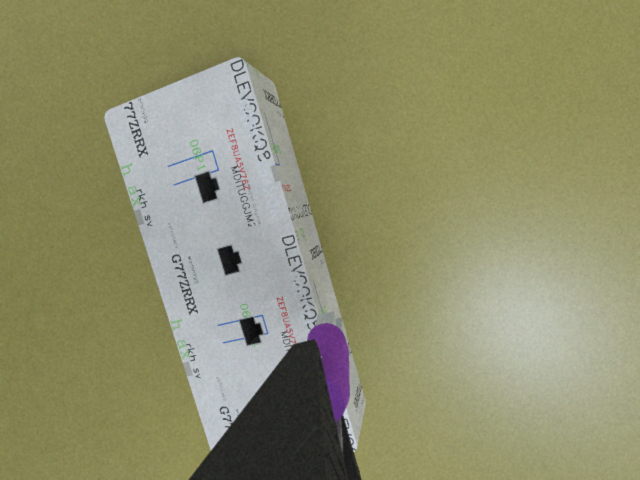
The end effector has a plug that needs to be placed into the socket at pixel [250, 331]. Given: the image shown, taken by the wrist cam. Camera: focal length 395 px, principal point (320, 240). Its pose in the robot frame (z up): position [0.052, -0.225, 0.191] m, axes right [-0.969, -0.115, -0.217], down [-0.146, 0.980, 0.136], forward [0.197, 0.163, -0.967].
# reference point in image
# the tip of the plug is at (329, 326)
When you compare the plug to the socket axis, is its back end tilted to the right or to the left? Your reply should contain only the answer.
Right

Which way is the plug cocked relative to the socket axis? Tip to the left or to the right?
Left

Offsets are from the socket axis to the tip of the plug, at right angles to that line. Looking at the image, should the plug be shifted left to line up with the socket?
Yes

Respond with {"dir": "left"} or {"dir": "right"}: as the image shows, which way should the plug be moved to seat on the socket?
{"dir": "left"}

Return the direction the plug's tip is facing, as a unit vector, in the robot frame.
[0.17, -0.08, -0.98]

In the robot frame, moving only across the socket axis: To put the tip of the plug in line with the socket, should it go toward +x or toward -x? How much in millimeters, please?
+x, 36.6 mm

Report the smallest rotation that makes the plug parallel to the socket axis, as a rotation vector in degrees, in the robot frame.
[5, 10, 0]

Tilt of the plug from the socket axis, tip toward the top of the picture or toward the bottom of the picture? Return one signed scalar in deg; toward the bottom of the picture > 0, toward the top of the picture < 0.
-6

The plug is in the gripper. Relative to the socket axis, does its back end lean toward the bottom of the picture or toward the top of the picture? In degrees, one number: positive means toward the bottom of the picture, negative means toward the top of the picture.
6

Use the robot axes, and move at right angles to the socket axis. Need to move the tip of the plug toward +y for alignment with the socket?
Yes

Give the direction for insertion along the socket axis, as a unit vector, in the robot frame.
[0.00, 0.00, -1.00]

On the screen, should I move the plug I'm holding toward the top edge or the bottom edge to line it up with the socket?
bottom

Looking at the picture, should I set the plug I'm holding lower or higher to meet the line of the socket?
lower
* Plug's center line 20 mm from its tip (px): (327, 353)
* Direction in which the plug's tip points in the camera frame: [0.06, -0.24, 0.97]
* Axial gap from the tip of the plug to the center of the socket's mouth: 12.4 mm
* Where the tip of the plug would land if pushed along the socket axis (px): (335, 315)
